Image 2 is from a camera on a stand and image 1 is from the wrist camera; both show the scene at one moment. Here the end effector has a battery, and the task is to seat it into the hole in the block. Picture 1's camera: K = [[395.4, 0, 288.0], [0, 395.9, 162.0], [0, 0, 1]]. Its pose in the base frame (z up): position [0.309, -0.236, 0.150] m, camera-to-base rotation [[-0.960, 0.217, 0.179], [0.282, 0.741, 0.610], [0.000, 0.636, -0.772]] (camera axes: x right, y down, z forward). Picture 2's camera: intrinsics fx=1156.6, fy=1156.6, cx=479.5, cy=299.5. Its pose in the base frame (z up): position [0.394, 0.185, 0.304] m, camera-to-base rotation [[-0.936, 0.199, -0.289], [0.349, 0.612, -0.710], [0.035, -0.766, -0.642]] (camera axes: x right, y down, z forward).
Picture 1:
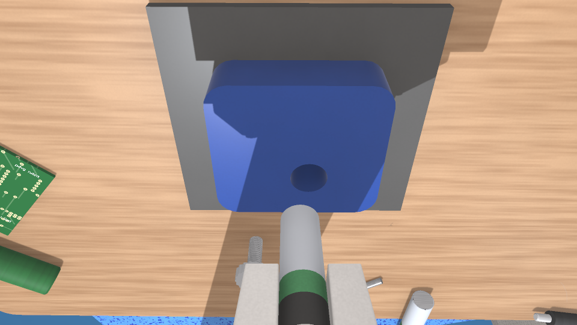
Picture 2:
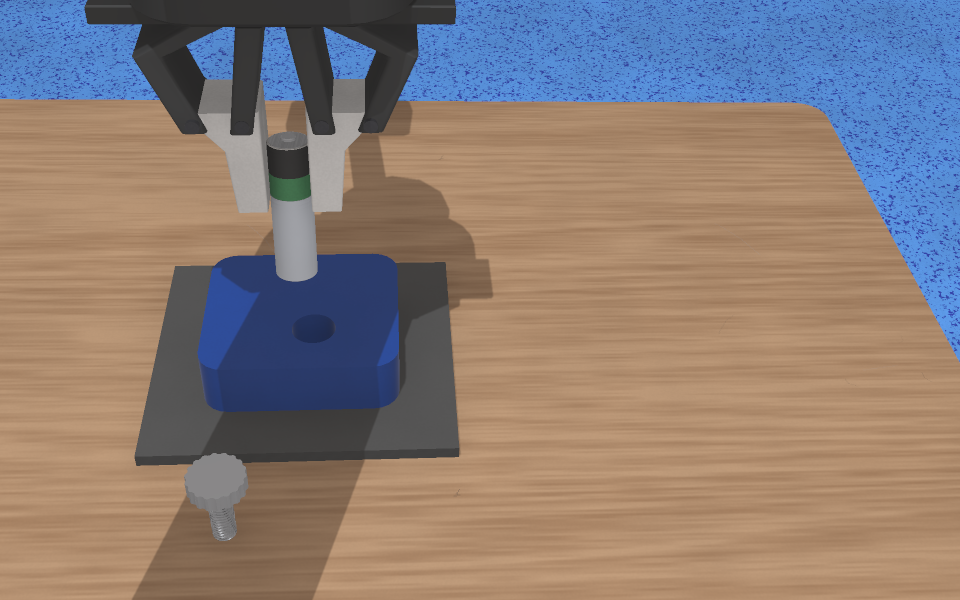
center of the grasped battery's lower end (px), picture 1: x=299, y=219
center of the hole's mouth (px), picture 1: x=308, y=178
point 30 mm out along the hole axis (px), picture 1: x=312, y=233
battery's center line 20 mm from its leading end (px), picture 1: x=301, y=258
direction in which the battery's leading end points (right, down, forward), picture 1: [0.00, -0.53, 0.85]
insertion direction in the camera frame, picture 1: [0.00, -0.64, 0.77]
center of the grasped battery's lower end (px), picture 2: x=297, y=271
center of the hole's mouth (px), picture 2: x=313, y=328
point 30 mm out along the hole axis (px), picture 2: x=308, y=263
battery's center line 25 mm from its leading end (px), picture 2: x=292, y=208
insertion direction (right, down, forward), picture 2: [-0.04, 0.77, 0.64]
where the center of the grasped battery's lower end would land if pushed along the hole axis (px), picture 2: x=301, y=325
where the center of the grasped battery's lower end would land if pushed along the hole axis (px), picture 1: x=298, y=175
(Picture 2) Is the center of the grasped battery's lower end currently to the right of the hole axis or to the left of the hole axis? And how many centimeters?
left, 0.42 cm
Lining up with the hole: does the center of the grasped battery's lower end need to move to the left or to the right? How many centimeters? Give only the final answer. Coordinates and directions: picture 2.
right, 0.42 cm
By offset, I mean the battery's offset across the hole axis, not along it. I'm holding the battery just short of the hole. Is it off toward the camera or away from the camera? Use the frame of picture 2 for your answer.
It's off away from the camera.
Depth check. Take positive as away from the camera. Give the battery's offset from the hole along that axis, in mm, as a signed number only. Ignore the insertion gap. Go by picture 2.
+2.3
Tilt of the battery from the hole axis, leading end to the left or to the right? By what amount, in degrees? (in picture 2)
left, 1 degree
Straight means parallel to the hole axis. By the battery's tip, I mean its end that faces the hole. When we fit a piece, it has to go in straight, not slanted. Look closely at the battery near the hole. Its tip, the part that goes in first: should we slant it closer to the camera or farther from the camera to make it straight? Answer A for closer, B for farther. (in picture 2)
B
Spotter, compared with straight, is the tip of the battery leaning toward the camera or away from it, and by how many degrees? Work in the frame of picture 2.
Toward the camera, 8°
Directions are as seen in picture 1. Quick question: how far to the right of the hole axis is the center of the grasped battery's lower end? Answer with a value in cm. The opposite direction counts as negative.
-0.43
